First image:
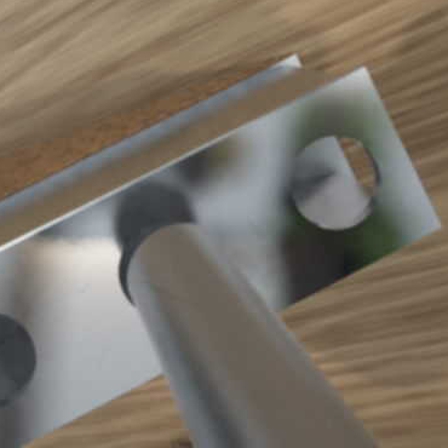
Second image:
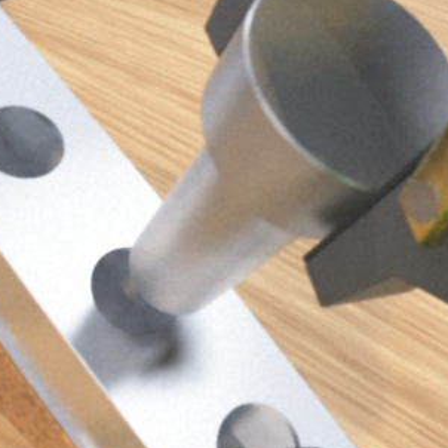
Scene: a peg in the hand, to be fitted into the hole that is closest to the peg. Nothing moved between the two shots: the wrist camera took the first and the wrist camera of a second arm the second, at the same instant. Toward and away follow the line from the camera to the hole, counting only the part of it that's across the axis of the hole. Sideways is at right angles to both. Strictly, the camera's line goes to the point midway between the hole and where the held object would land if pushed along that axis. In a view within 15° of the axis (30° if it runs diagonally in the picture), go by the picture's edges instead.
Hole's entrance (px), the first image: (164, 270)
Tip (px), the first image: (177, 271)
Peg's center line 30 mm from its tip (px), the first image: (253, 401)
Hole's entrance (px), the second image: (136, 289)
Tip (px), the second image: (177, 266)
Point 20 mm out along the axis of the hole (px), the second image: (169, 249)
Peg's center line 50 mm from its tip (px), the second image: (268, 173)
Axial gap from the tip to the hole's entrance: 11 mm
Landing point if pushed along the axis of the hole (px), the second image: (158, 287)
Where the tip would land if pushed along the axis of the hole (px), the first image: (164, 246)
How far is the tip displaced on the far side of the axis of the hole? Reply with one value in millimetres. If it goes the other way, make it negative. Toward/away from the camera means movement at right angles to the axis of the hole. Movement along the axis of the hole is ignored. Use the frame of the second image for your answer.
5
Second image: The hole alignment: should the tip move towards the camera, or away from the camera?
Towards
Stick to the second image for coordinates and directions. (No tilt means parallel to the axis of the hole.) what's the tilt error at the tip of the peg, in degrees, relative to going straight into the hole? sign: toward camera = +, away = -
-11.8°
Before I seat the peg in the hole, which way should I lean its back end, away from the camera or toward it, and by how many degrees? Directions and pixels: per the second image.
Away from the camera, by 11.8 degrees.
